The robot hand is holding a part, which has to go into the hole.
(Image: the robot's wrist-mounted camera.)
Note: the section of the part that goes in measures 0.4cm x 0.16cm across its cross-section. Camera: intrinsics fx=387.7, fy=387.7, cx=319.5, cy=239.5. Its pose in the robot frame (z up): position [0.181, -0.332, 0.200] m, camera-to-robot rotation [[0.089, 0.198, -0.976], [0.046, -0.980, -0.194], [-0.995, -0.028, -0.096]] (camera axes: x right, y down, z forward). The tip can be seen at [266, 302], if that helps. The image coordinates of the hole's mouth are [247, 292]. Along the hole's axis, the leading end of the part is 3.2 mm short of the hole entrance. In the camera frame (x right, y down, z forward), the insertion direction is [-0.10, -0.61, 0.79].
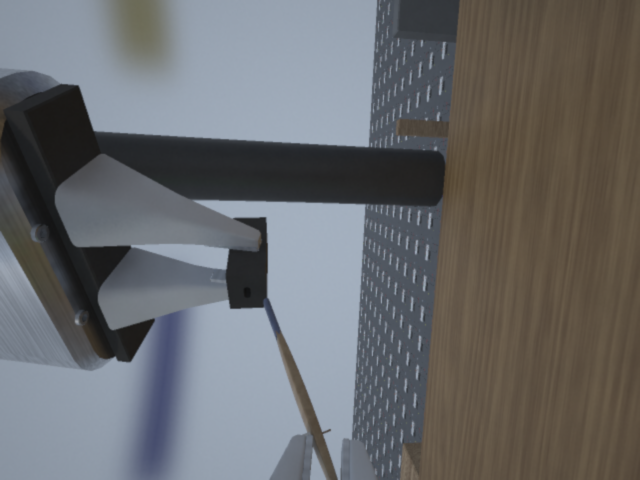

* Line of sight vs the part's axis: 55 degrees
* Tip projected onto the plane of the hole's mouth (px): [266, 294]
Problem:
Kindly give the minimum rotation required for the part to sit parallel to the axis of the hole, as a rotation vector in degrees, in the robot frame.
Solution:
[-7, -15, 7]
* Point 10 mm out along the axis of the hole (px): [245, 318]
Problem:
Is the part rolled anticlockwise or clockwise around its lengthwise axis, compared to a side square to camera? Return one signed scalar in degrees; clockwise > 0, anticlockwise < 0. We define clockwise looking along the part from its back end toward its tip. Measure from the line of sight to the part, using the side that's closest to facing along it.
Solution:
11
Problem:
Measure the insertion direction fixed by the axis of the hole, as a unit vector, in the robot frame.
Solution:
[-0.90, 0.44, 0.04]
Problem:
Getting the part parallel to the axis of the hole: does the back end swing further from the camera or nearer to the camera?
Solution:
Nearer
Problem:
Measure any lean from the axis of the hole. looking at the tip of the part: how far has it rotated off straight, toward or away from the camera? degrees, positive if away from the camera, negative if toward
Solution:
-6°
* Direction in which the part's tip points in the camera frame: [-0.38, -0.67, 0.64]
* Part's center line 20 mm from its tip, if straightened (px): [265, 361]
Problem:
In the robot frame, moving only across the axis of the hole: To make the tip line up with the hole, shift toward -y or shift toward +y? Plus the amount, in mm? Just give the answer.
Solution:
0.6 mm +y
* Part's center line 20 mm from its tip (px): [288, 362]
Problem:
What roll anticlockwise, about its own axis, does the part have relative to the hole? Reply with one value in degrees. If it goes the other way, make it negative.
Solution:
0
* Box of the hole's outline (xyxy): [243, 287, 251, 297]
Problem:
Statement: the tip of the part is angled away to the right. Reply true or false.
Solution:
false
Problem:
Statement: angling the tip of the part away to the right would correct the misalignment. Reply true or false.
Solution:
true
